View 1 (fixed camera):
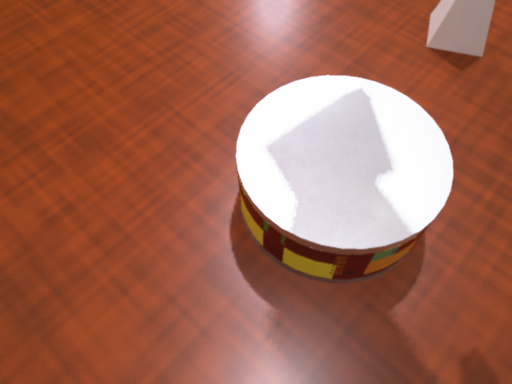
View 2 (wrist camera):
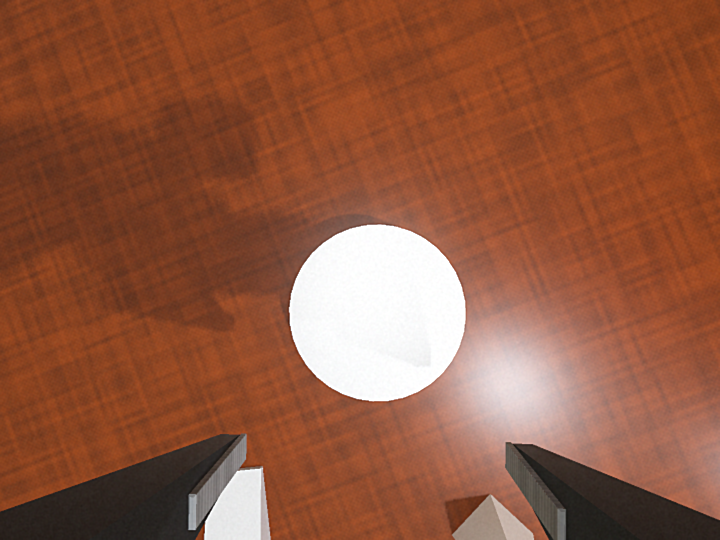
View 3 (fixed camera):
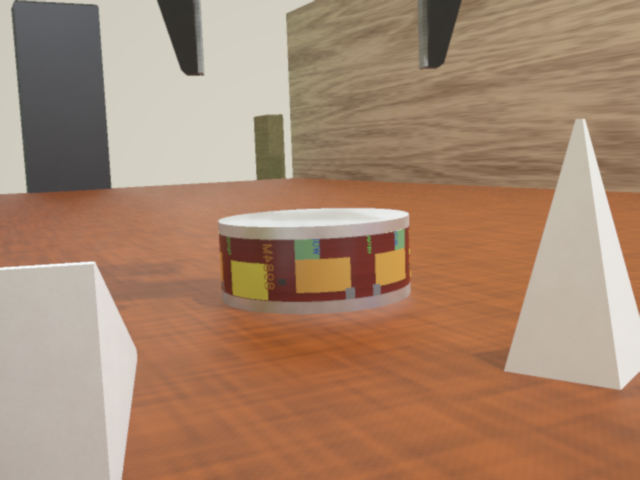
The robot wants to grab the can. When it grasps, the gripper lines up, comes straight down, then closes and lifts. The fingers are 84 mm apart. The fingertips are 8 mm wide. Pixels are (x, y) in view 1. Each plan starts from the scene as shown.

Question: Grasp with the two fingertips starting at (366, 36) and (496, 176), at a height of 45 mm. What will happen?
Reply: The fingers miss it, and close on air.

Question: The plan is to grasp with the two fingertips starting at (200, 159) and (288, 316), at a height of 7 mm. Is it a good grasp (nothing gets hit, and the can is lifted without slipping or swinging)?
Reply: No
